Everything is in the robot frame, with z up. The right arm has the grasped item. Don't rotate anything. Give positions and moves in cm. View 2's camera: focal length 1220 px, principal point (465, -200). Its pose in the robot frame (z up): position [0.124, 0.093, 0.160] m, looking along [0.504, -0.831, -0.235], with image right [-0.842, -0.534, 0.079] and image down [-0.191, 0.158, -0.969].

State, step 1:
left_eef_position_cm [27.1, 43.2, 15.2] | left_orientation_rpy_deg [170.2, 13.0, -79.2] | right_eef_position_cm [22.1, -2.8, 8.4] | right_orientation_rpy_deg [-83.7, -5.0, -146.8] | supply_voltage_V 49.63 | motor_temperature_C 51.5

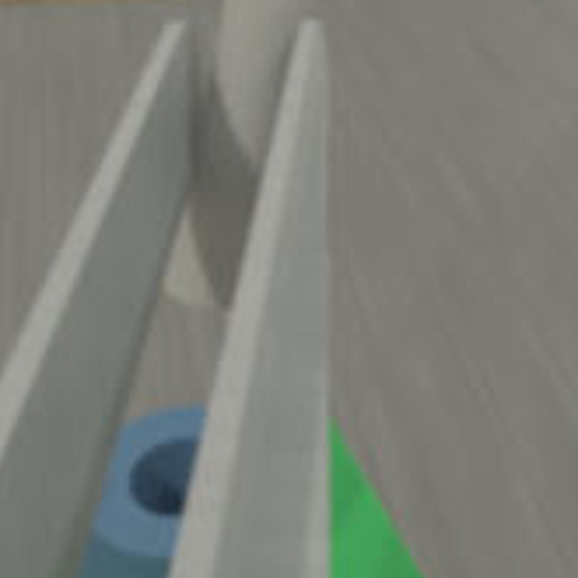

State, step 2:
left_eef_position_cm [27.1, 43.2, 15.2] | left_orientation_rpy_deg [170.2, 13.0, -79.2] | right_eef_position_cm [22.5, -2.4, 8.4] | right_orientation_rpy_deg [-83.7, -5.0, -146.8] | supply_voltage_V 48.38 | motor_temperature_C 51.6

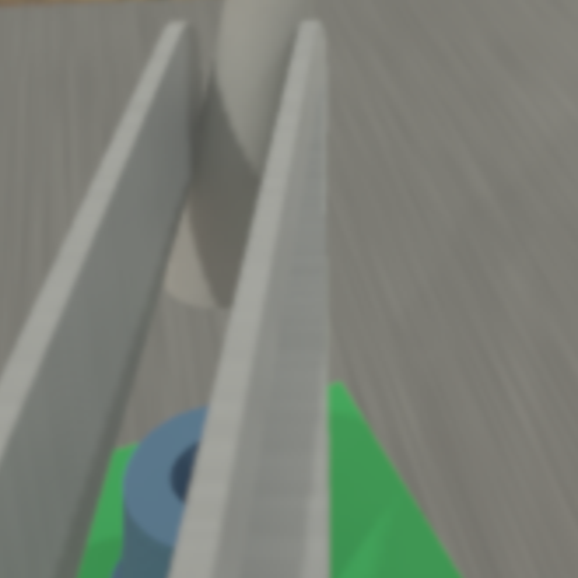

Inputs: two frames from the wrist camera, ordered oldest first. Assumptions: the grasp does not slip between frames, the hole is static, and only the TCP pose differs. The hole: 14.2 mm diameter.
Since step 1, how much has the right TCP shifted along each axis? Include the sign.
[0.4, 0.4, 0.0]
